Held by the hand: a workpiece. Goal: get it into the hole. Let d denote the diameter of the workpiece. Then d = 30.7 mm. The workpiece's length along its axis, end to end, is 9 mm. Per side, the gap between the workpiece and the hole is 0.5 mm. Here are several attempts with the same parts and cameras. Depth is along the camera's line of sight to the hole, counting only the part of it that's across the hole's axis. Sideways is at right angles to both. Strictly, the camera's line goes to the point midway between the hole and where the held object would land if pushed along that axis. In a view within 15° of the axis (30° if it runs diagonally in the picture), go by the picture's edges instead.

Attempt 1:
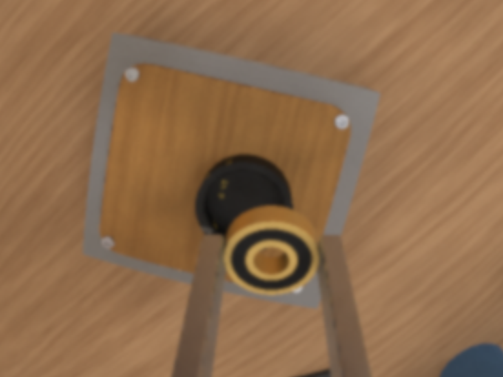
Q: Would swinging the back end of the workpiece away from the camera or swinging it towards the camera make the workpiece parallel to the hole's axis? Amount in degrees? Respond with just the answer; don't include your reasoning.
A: Towards, 11.2°
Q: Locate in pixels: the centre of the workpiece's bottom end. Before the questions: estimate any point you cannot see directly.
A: [271, 244]
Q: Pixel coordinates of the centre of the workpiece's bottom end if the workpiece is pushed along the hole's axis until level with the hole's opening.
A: [271, 211]

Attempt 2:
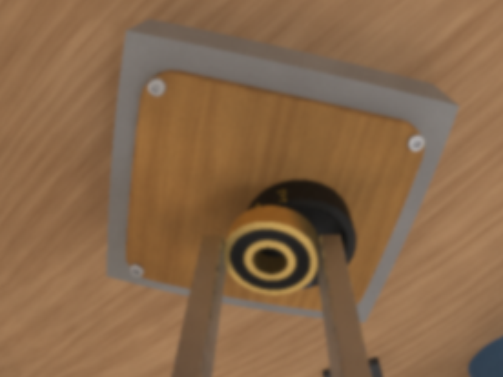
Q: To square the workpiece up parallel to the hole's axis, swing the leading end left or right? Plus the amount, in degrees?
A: Left, 6.7°
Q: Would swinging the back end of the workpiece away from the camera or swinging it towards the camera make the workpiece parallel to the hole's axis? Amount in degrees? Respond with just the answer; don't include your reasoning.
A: Towards, 0.1°
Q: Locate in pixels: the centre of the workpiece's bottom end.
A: [273, 244]
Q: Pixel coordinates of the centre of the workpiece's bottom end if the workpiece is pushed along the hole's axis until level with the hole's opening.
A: [273, 240]

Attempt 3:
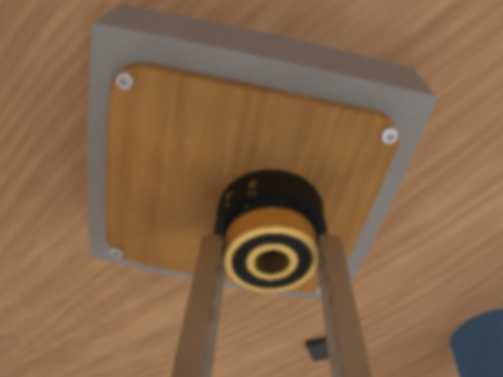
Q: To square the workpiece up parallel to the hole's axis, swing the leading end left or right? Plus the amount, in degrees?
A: Right, 3.4°
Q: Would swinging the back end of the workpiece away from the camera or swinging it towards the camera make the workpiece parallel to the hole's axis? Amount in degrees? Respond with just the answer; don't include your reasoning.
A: Away, 0.1°
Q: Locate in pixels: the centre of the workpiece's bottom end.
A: [270, 243]
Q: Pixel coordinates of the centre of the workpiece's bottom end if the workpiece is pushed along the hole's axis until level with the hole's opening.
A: [270, 232]

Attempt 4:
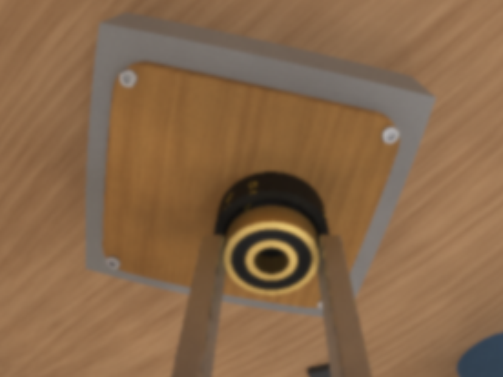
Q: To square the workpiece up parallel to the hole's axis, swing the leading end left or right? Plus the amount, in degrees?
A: 0.0°
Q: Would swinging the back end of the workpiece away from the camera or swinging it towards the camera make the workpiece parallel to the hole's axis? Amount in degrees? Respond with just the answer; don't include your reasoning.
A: 0.0°
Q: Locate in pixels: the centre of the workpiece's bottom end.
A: [271, 244]
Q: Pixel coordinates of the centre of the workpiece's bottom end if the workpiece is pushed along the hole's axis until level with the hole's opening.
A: [271, 240]

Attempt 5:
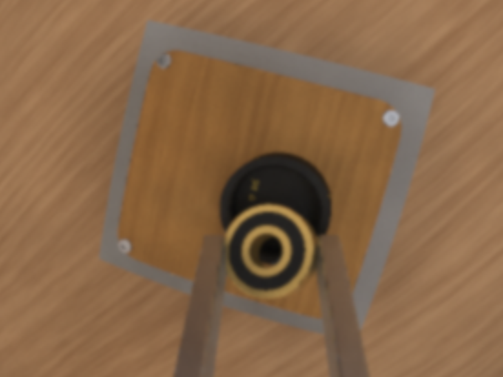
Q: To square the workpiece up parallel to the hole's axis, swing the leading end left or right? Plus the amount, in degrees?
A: Left, 19.4°
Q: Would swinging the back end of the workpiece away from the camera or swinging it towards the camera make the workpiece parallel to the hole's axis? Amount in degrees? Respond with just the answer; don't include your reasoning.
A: Away, 17.8°
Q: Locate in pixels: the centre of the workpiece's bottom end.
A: [274, 253]
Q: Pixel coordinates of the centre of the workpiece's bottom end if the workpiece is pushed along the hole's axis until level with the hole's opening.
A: [277, 246]

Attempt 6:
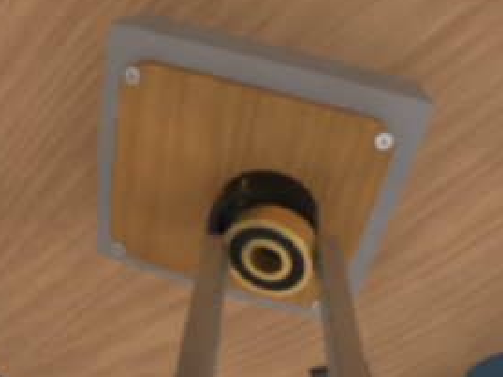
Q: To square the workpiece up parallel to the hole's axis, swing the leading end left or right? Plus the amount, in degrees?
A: Left, 11.4°
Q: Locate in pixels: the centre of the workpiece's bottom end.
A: [275, 244]
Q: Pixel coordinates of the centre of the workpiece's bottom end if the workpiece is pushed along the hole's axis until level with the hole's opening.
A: [277, 234]

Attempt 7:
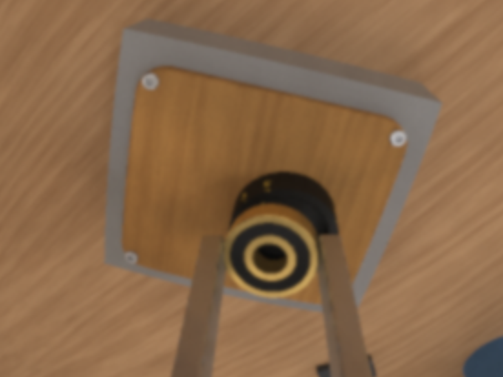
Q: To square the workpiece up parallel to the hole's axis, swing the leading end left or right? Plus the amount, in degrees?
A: Left, 4.8°
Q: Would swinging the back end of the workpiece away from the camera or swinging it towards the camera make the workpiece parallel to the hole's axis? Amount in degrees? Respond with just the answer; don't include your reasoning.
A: Away, 8.9°
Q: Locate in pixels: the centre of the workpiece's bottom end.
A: [273, 245]
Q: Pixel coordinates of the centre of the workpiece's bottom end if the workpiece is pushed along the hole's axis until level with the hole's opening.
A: [274, 230]

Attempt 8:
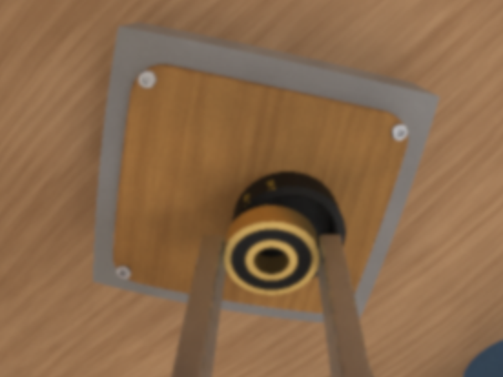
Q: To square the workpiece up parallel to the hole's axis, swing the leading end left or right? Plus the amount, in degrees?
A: Left, 3.5°
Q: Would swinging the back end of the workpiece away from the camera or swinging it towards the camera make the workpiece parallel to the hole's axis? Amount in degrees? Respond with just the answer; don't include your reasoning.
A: Towards, 5.0°
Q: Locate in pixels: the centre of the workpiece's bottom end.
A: [271, 244]
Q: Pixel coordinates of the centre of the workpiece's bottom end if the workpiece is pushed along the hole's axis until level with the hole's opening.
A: [271, 239]
